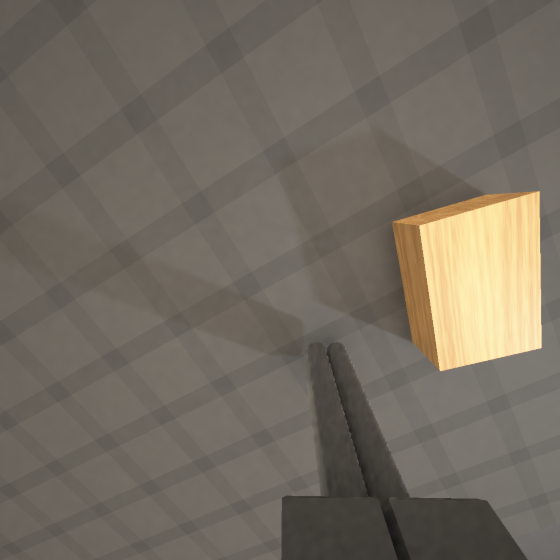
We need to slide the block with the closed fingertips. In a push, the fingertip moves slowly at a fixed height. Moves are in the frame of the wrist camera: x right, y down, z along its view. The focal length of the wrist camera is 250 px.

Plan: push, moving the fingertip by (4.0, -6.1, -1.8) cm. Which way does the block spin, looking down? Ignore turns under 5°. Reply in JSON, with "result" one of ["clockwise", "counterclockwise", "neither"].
{"result": "clockwise"}
